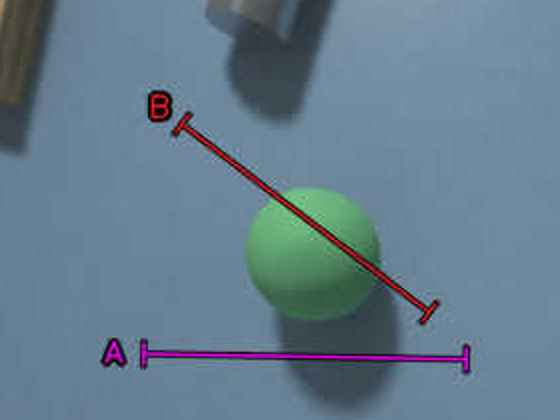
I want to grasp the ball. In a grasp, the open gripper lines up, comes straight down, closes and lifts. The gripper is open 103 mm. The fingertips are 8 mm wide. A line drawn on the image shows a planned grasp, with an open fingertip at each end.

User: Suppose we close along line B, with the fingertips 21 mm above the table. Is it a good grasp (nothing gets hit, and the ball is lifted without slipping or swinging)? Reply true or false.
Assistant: true
